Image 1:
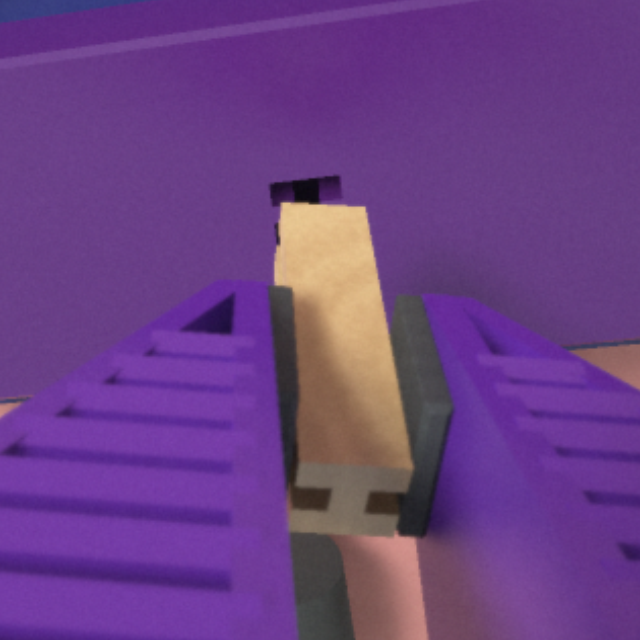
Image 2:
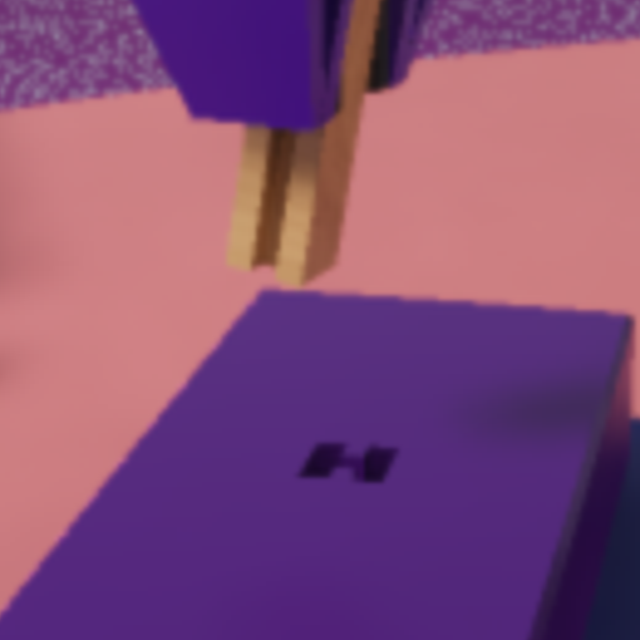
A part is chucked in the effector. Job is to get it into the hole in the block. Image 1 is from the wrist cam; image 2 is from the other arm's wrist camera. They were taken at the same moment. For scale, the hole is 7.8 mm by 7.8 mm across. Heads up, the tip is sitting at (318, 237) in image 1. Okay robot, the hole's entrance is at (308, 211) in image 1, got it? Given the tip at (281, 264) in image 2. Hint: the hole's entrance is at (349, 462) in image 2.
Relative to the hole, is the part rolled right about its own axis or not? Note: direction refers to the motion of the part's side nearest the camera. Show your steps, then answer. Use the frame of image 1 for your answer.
Across its tip, its midline runs from (277, 235) to (358, 240)
Matched to the hole, that would run from (277, 242) to (359, 233)
So it's rolled about 12° right
Answer: yes
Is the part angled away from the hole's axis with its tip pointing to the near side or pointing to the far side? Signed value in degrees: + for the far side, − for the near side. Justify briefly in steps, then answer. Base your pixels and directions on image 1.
If it were straight, the part would be seen about 27° from end-on
It's seen about 37° from end-on
Its tail end leans 37 - 27 = 10° to the far side, so its tip points to the near side
Answer: -10
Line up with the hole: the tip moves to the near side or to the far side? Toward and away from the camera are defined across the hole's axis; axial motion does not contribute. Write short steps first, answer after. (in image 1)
Image 1: tip at (318, 237), hole at (308, 211)
Image 2: tip at (281, 264), hole at (349, 462)
Let g be the gap along the axis, d the offset away from image 1's camera, and s the offset to the right in image 1
s ≈ 0.7 mm
In image 1 it looks 2.5 mm out along the axis: 0.43 g + 0.9 d - 0.01 s = 2.5
In image 2 it looks 17.6 mm out along the axis: 0.91 g - 0.1 d + 0.4 s = 17.6
Solving: g = 18.4 mm, d = -6.0 mm
Answer: far side
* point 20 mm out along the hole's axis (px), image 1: (318, 303)
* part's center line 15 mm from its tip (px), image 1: (331, 351)
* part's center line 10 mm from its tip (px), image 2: (297, 158)
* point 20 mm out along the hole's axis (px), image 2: (345, 253)
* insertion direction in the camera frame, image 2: [0.02, 0.87, 0.49]
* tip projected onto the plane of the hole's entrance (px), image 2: (288, 454)
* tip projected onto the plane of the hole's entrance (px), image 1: (308, 160)
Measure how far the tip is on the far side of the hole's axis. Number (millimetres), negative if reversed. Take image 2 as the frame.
2.2
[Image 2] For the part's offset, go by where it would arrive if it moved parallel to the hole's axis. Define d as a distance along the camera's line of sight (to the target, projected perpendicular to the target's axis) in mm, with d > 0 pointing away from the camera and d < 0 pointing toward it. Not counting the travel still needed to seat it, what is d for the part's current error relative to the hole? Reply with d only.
2.2
